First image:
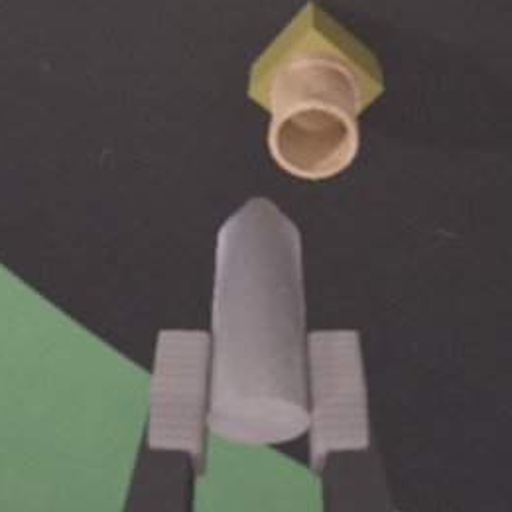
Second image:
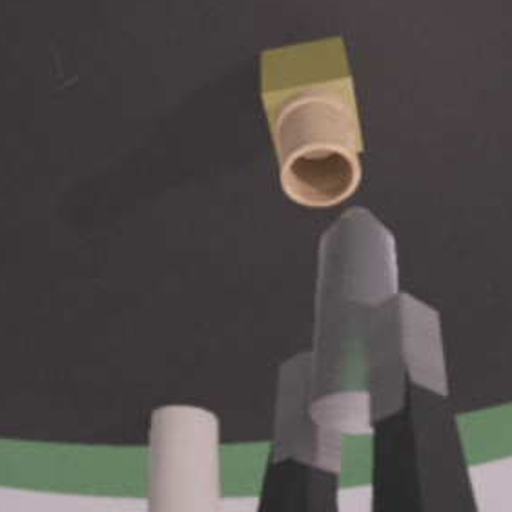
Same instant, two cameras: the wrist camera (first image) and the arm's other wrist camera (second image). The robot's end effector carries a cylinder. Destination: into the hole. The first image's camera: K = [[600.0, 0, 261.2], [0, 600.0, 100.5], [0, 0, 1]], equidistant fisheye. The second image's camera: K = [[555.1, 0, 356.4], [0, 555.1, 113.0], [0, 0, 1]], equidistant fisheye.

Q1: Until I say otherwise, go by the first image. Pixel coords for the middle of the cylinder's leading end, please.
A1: (259, 208)
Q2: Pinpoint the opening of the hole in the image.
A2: (313, 141)
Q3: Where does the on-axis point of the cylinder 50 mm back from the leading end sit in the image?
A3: (258, 367)
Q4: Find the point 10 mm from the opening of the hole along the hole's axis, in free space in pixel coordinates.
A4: (312, 158)
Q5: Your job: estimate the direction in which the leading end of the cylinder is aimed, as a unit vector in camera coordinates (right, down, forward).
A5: [0.00, -0.53, 0.85]
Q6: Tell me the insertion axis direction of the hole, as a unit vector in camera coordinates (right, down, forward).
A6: [0.10, -0.46, 0.88]
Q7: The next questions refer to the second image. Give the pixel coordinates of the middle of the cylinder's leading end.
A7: (357, 216)
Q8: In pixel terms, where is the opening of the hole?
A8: (320, 176)
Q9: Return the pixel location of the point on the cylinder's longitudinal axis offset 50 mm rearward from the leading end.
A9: (357, 363)
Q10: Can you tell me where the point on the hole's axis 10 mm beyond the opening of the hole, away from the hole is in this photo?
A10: (322, 194)
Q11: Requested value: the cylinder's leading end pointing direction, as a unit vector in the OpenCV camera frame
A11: [0.00, -0.53, 0.85]
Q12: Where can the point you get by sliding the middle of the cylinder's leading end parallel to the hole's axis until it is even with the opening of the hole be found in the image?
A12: (344, 150)
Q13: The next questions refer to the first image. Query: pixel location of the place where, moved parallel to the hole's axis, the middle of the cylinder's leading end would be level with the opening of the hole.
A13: (270, 141)
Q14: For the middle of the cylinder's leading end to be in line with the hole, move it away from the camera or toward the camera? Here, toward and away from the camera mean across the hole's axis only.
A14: toward
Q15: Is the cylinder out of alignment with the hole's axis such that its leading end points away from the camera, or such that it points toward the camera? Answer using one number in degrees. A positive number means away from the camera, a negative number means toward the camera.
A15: -4
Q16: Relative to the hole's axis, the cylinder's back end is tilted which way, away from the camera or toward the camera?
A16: away
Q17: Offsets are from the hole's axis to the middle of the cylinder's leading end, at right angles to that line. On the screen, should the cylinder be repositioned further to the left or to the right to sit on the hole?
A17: It should be repositioned further to the right.
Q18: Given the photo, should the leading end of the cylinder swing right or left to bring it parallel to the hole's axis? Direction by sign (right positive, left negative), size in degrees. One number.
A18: 6
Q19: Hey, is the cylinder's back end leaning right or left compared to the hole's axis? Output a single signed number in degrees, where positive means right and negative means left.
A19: 6
